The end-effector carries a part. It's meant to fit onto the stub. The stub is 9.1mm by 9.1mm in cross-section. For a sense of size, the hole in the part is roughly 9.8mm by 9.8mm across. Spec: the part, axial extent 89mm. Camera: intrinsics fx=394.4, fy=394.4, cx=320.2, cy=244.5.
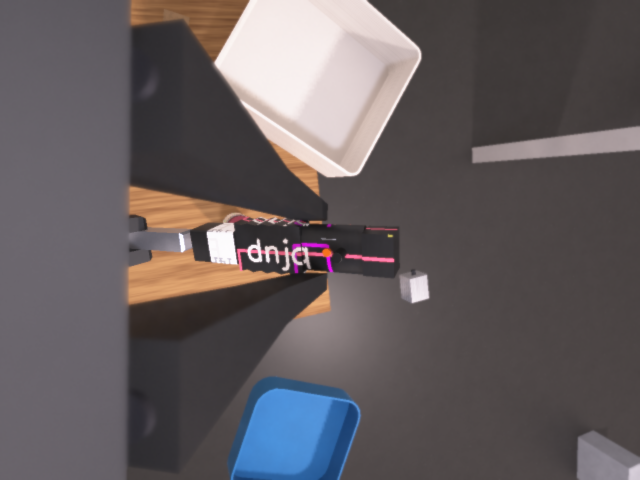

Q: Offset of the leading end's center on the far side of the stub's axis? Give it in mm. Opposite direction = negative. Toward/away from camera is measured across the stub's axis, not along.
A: -2.6

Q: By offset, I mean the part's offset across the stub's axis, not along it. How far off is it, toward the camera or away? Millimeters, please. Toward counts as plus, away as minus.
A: +2.6 mm

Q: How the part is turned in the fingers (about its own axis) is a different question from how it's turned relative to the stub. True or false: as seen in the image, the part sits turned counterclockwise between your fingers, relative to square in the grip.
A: True

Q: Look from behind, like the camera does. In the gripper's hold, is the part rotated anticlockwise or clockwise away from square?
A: It's rotated anticlockwise by 18.2 degrees.

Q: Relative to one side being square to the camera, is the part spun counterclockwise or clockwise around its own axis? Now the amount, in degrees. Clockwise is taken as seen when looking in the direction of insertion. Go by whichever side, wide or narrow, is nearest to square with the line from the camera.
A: 19.4 deg counterclockwise

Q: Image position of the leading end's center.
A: (202, 241)

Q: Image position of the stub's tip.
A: (188, 240)

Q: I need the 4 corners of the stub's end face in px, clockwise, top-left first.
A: (182, 235), (192, 231), (194, 245), (184, 249)

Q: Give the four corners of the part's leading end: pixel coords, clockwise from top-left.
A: (188, 230), (209, 221), (214, 251), (194, 261)

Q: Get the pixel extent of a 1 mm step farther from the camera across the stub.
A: 1.4

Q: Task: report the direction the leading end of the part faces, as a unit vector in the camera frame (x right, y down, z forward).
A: [-0.93, -0.05, 0.37]

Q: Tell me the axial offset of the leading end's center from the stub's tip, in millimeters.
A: 9.7

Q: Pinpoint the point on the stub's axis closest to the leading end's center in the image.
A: (205, 241)

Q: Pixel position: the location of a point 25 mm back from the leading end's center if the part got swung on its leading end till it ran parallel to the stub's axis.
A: (249, 243)

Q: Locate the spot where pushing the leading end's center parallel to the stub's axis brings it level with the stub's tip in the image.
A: (184, 240)
